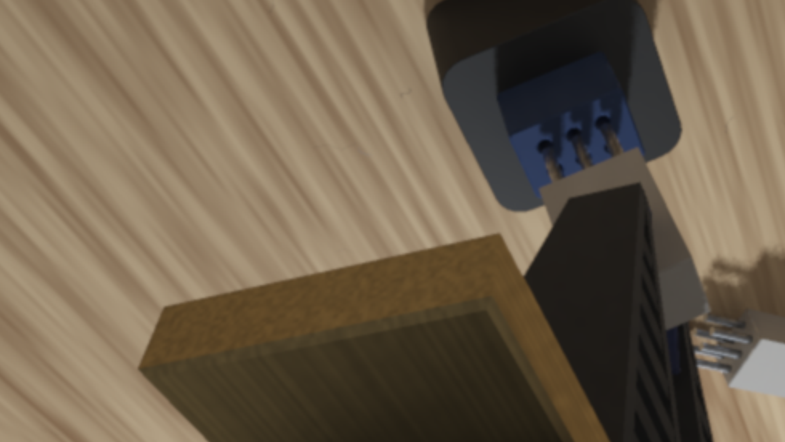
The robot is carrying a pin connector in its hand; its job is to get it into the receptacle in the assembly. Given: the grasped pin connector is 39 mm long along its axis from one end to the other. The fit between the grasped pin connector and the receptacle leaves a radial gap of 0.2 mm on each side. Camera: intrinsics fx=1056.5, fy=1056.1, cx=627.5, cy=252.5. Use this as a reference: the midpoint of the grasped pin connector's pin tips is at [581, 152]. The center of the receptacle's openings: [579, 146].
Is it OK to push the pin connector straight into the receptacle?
Yes. It's lined up and straight, so guide it straight in.
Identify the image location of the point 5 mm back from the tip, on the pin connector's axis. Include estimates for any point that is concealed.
[589, 169]
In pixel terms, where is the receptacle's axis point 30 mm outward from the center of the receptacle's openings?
[626, 261]
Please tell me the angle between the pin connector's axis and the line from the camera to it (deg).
36 deg
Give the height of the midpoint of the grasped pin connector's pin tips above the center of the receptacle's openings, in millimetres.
2 mm
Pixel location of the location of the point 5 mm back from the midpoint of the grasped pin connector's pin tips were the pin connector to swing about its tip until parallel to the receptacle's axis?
[588, 169]
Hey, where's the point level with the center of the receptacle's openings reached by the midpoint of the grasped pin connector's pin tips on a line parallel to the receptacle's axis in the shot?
[579, 147]
